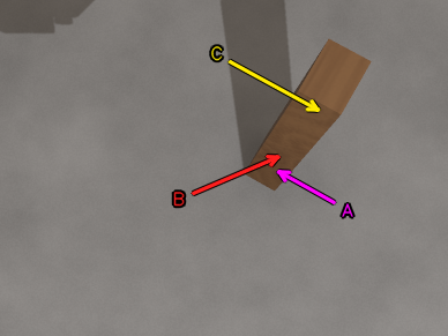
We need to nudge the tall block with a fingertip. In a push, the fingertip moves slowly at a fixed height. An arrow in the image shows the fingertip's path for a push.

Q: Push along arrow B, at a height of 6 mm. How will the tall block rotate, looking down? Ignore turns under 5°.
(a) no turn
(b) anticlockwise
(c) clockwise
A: a
